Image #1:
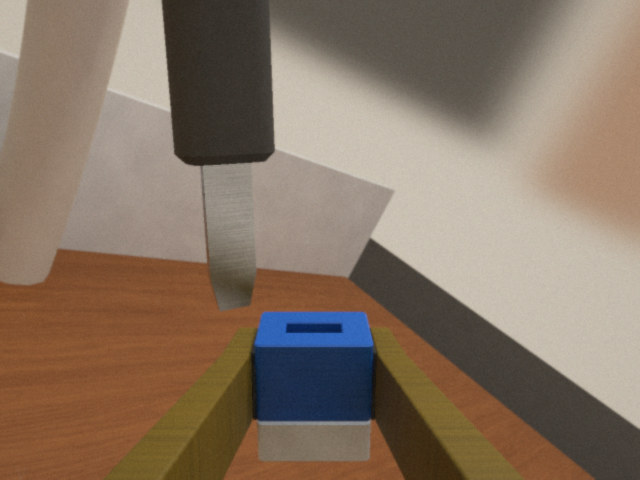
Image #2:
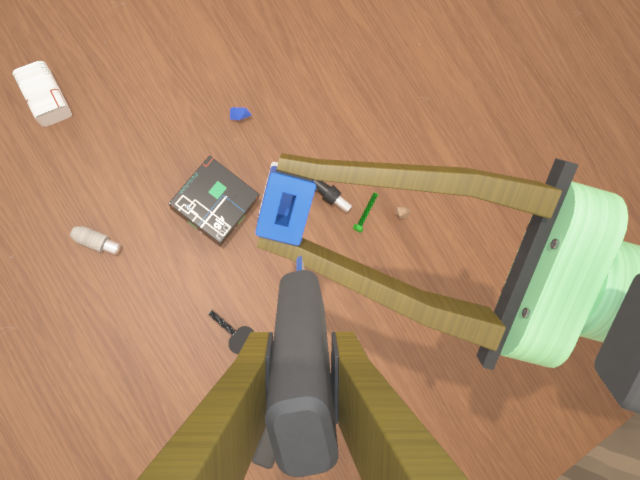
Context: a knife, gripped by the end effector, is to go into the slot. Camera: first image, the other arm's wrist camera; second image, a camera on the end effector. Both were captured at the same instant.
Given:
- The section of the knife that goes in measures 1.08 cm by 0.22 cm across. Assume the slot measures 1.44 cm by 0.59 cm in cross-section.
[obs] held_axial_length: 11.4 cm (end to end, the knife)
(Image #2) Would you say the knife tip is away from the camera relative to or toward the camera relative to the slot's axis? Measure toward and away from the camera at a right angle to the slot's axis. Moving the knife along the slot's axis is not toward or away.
away
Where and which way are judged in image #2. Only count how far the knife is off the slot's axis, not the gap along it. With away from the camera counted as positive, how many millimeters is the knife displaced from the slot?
21.3 mm
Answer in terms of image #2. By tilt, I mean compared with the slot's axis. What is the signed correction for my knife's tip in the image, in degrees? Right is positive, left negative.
-2°
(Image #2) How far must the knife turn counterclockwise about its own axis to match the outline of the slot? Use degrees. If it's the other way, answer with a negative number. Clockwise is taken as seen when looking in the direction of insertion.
-27
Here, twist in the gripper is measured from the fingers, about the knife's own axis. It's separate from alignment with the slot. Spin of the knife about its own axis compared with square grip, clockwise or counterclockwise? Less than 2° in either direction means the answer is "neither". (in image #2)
counterclockwise
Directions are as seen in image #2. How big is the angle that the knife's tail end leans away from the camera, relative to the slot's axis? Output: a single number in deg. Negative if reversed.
0
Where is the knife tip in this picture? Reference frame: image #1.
(234, 307)
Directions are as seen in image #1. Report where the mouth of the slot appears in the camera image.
(313, 327)
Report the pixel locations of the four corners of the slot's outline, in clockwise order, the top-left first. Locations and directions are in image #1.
(286, 322), (341, 322), (342, 332), (285, 332)
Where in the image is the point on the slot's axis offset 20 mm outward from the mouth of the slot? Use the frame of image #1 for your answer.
(313, 253)
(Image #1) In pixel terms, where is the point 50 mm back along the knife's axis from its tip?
(220, 82)
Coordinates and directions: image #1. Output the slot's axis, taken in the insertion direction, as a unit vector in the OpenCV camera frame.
[0.00, 0.96, 0.27]
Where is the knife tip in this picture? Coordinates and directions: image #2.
(302, 263)
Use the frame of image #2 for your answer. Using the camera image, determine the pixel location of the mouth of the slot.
(285, 210)
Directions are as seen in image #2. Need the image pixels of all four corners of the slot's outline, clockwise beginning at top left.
(282, 192), (296, 196), (287, 227), (274, 224)
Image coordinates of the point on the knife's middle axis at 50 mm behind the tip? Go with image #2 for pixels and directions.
(302, 314)
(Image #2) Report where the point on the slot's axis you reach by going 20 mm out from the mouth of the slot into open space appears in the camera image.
(285, 222)
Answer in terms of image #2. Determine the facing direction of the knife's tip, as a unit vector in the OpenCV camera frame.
[-0.02, -0.30, 0.95]
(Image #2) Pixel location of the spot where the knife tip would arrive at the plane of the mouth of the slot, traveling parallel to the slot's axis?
(301, 255)
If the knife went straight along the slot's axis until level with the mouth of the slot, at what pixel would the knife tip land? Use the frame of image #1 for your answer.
(236, 348)
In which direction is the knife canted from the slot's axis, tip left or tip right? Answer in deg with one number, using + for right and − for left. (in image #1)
1
